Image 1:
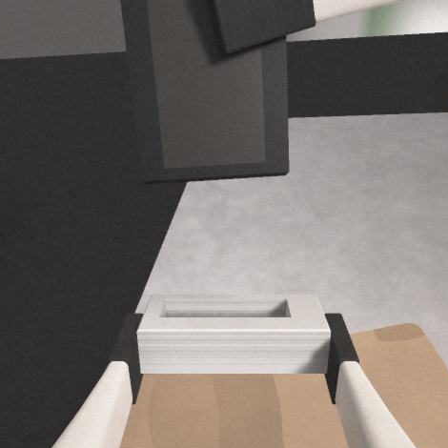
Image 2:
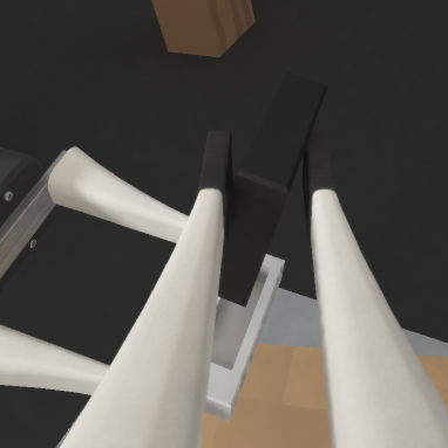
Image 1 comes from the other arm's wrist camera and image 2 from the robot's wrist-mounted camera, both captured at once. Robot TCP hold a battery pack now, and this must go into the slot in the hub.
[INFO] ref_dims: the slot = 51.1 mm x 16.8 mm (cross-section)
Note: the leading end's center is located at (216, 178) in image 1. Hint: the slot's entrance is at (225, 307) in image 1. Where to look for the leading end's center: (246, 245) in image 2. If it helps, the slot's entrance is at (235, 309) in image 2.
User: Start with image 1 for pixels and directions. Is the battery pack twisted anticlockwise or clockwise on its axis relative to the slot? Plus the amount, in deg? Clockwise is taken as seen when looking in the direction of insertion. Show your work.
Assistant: Across its leading end, its midline runs from (149, 182) to (282, 174)
Matched to the slot, that would run from (150, 182) to (283, 174)
So it's rolled about 1° anticlockwise
Answer: anticlockwise, 1°
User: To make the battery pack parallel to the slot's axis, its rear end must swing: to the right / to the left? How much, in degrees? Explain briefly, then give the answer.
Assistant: Leading end at (216, 178)
50 mm back along its center line: (205, 20)
If it were straight, that would be at (213, 17)
The difference has a component of 9.1 px to the left
At about 3.13 px/mm, that's 9.1 / 3.13 = 2.9 mm
Its rear end leans asin(2.9 / 50) = 3° that way, so its leading end points to the right
Answer: right, 3°
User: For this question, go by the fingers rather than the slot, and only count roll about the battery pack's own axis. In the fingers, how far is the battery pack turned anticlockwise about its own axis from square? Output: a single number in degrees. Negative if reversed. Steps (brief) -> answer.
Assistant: Across its leading end, its midline runs from (149, 182) to (282, 174)
Square in the fingers, that would run from (149, 184) to (277, 173)
So it's rolled about 17° clockwise
Answer: -17
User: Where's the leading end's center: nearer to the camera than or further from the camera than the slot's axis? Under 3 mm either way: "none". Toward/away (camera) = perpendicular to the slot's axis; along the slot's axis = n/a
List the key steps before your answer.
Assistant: Image 1: leading end at (216, 178), slot at (225, 307)
Image 2: leading end at (246, 245), slot at (235, 309)
Let g be the gap along the axis, d the offset away from image 1's camera, and s the offset to the right in image 1
s ≈ -2.9 mm
In image 1 it looks 46.4 mm out along the axis: 0.9 g + 0.45 d = 46.4
In image 2 it looks 2.1 mm across the axis (right is positive): 0.97 d - 0.25 s = 2.1
Solving: g = 50.8 mm, d = 1.4 mm
Answer: none
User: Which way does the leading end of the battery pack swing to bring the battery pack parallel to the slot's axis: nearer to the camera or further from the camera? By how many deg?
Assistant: further, 6°
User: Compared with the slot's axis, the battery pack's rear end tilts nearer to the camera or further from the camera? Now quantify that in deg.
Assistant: further, 6°
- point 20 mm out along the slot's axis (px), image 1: (225, 260)
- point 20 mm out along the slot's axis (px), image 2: (237, 288)
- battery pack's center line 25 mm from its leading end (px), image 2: (259, 208)
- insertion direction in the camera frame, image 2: [-0.07, 0.70, 0.71]
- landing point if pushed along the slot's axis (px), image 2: (240, 304)
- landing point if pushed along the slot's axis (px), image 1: (218, 306)
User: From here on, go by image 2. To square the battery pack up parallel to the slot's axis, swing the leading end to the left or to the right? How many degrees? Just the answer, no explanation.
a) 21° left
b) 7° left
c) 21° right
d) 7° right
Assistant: d
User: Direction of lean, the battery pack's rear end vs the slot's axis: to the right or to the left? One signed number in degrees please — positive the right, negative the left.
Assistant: 7
